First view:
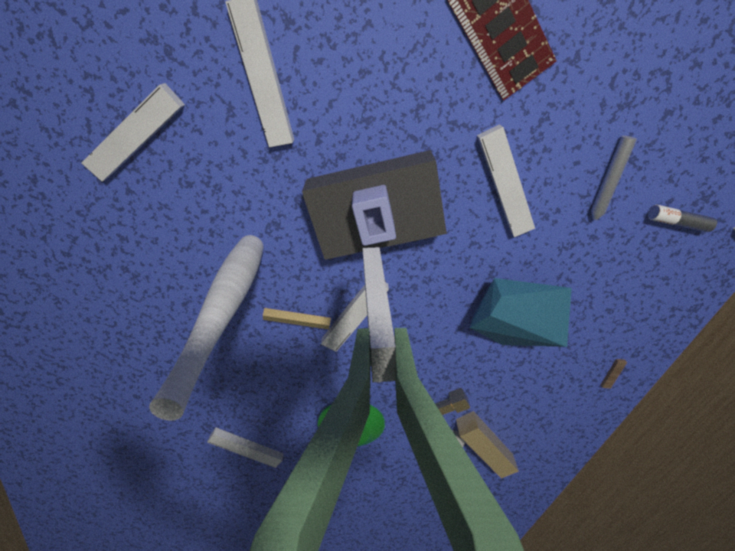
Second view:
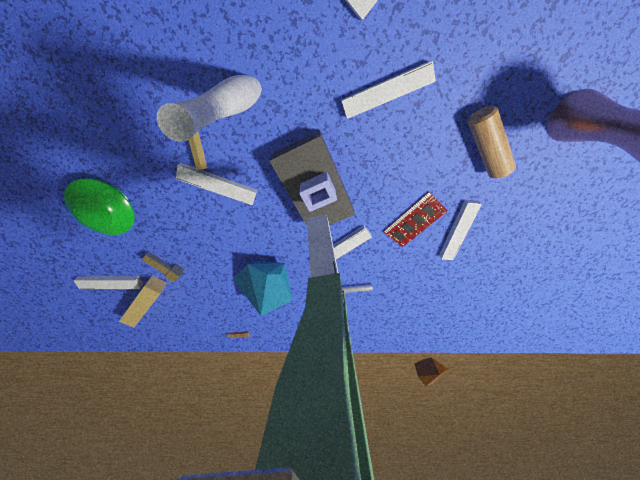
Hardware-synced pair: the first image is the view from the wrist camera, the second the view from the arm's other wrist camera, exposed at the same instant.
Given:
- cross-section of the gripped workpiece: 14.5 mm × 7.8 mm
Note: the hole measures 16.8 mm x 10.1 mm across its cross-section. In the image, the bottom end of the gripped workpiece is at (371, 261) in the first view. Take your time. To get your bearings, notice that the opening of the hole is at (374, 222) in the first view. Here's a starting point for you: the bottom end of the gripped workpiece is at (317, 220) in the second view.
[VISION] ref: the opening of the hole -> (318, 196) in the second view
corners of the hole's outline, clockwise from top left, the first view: (362, 210), (379, 207), (386, 233), (369, 236)
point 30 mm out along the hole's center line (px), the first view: (375, 246)
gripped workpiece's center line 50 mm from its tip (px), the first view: (378, 321)
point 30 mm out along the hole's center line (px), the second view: (318, 213)
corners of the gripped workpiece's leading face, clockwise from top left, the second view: (306, 218), (326, 213), (328, 222), (309, 227)
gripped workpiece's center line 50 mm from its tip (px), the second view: (323, 267)
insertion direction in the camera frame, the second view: [-0.02, -0.56, 0.83]
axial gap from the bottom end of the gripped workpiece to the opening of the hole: 44.6 mm
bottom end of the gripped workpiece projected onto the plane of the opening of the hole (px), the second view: (317, 194)
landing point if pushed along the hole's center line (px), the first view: (370, 223)
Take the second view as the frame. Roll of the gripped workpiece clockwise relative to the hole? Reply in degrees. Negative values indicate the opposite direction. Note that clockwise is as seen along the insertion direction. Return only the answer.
12
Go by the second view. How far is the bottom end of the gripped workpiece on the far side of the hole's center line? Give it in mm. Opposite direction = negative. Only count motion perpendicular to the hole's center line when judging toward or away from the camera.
-2.1
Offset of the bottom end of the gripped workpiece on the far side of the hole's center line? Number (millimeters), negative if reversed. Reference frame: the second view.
-2.1
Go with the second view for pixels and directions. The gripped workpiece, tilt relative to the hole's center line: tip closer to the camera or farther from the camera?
closer
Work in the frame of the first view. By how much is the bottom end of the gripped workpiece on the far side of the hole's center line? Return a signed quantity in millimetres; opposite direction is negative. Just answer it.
0.5
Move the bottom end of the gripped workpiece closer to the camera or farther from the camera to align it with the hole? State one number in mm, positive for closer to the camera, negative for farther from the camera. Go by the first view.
0.5
